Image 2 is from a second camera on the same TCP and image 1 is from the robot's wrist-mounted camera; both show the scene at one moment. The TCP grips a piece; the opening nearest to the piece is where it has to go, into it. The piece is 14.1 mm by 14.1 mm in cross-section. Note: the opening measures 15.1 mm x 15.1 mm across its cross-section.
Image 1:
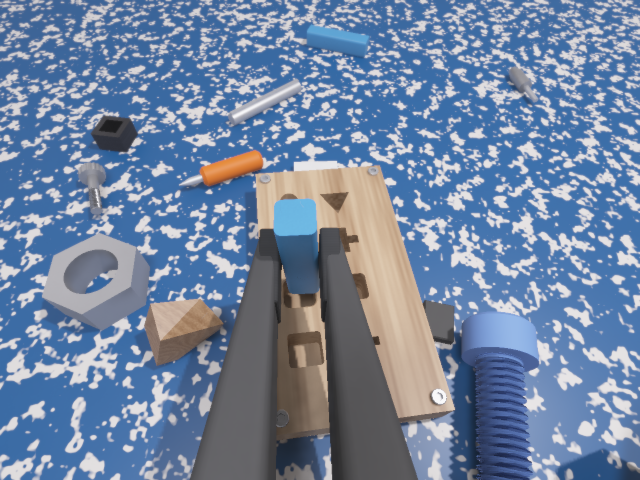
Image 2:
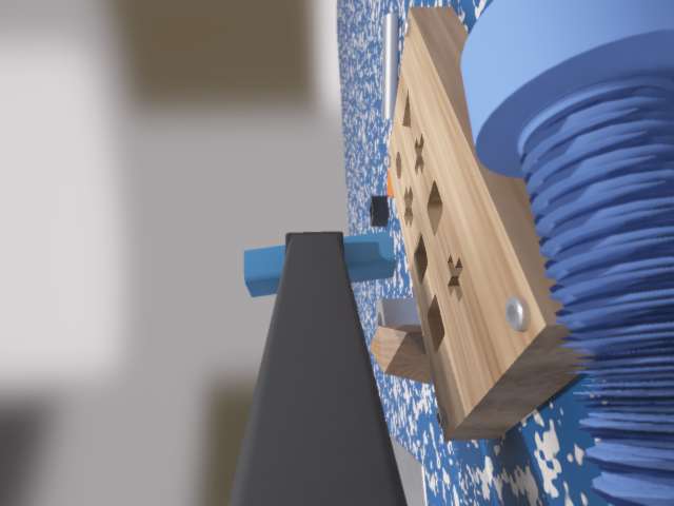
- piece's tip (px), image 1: x=303, y=279
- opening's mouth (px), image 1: x=299, y=292
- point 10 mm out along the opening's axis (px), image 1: x=298, y=282
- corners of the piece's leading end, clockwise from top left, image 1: x=288, y=265, x=318, y=264, x=320, y=293, x=288, y=294
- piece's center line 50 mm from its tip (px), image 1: x=295, y=221
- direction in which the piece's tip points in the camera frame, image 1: [0.02, 0.48, 0.88]
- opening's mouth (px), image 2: x=420, y=258
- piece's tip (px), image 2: x=390, y=254
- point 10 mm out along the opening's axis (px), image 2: x=393, y=259
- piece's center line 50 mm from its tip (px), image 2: x=256, y=273
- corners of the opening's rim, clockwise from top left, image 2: x=420, y=230, x=428, y=262, x=420, y=286, x=413, y=255
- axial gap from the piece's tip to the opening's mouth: 11 mm
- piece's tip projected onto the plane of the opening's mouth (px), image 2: x=421, y=253
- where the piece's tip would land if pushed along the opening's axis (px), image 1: x=303, y=290

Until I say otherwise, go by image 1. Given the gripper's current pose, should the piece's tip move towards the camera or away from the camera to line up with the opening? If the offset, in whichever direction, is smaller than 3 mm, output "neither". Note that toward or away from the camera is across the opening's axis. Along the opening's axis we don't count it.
neither

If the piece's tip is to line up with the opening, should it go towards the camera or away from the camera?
towards

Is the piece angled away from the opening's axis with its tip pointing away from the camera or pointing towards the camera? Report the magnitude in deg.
away, 5°

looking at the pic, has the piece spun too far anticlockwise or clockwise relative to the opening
clockwise

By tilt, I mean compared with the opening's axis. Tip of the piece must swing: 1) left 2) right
1

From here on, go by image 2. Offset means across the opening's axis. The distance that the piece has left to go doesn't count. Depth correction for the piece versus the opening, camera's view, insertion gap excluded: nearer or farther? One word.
farther
